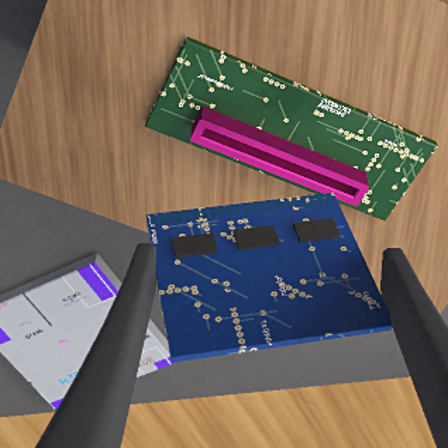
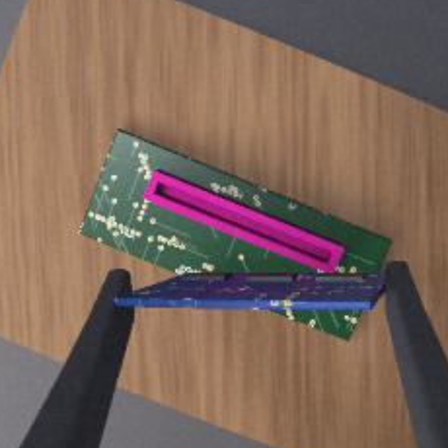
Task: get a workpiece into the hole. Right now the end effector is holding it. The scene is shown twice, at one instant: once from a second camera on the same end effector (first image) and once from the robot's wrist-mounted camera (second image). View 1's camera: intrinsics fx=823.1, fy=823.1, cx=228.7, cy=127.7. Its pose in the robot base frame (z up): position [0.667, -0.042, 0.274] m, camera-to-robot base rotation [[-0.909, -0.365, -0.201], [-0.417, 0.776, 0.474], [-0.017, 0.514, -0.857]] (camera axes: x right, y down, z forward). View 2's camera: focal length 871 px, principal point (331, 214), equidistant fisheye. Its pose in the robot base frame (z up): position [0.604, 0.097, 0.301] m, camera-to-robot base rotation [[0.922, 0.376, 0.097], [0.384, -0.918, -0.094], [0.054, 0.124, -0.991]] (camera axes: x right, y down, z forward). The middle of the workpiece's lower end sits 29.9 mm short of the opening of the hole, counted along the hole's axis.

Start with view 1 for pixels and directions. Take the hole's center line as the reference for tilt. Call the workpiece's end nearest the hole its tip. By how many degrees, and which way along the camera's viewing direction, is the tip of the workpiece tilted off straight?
5.6° toward the camera

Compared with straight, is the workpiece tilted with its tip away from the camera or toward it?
It's tilted with its tip toward the camera.

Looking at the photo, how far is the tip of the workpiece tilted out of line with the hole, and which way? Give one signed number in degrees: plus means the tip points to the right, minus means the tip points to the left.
-12.0°

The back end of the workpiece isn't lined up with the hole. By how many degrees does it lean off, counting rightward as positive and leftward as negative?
+12.0°

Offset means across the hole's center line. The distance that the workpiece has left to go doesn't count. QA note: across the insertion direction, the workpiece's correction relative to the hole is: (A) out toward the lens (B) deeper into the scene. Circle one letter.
B

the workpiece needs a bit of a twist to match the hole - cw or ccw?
cw

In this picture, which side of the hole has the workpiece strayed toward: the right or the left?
It has strayed toward the left.

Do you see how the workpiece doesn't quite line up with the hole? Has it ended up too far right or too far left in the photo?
It's ended up too far left.

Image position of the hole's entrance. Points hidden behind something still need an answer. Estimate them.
(281, 164)

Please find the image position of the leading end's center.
(241, 205)

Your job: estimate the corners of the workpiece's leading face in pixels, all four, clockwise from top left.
(147, 213), (331, 192), (331, 197), (147, 218)

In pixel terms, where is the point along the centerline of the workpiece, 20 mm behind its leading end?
(260, 264)

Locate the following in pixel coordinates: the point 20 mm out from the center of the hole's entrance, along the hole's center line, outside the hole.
(284, 207)

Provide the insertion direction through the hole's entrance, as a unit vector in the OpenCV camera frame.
[0.02, -0.51, 0.86]

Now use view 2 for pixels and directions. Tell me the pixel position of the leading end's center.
(289, 276)

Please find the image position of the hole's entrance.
(243, 223)

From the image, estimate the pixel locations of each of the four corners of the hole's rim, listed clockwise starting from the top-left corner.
(159, 183), (331, 253), (327, 263), (155, 193)

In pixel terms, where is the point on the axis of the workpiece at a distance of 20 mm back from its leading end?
(267, 288)

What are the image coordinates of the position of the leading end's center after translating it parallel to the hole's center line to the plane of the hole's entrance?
(288, 252)

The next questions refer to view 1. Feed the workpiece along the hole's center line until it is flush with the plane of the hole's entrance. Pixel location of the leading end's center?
(241, 139)

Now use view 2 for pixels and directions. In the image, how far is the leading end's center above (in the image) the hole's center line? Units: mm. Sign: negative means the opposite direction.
-7.5
